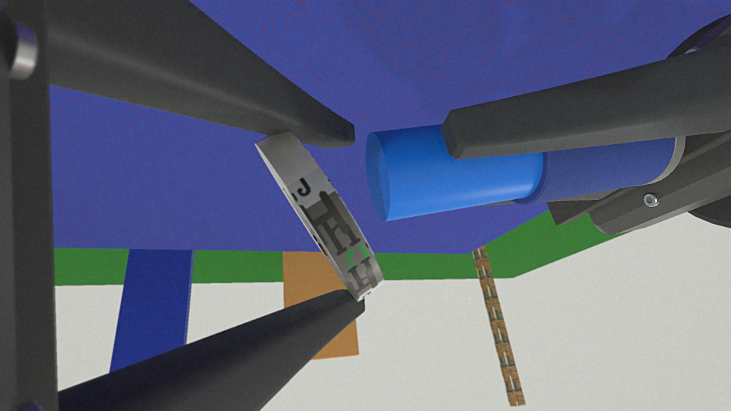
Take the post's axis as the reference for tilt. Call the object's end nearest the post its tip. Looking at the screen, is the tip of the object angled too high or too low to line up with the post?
Too high

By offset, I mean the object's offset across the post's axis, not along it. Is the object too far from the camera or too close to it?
Too far from the camera, by 9.8 mm.

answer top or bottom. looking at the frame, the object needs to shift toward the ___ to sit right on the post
top
